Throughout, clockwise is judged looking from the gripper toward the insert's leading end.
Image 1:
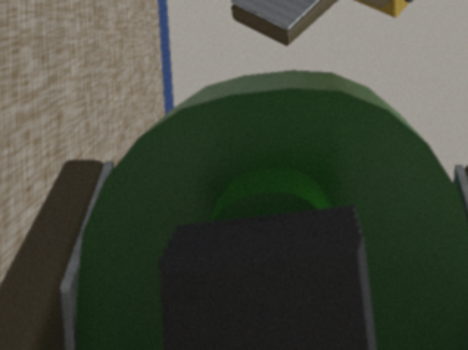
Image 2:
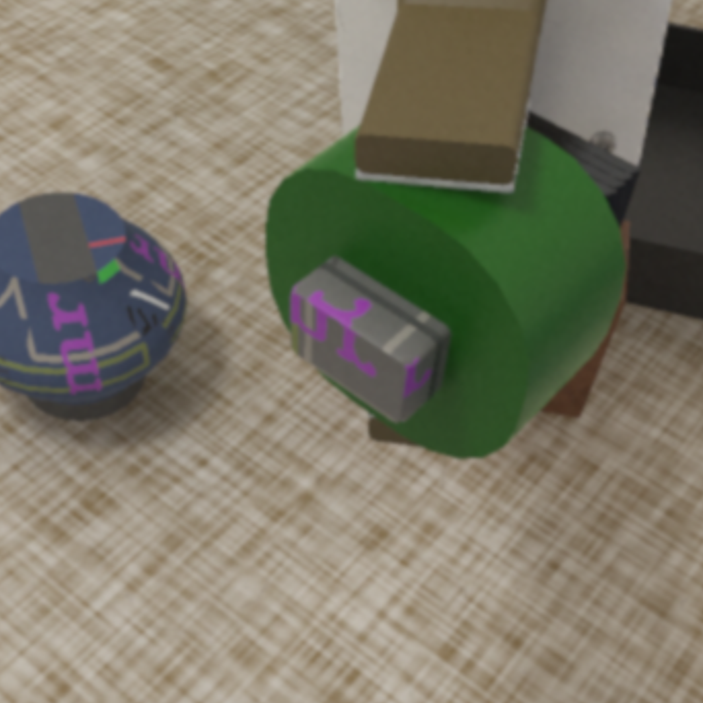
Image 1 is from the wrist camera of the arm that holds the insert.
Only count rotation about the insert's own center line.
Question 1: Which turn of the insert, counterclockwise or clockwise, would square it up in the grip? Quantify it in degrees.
clockwise, 6.6°
